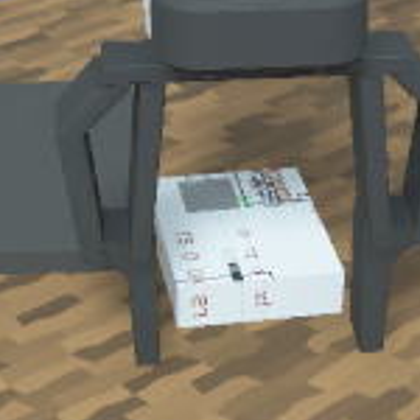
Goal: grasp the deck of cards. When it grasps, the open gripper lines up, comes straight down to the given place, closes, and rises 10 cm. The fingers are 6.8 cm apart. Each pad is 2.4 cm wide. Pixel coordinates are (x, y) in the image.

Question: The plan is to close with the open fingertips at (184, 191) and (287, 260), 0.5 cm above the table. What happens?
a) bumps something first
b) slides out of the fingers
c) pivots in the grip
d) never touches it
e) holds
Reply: a
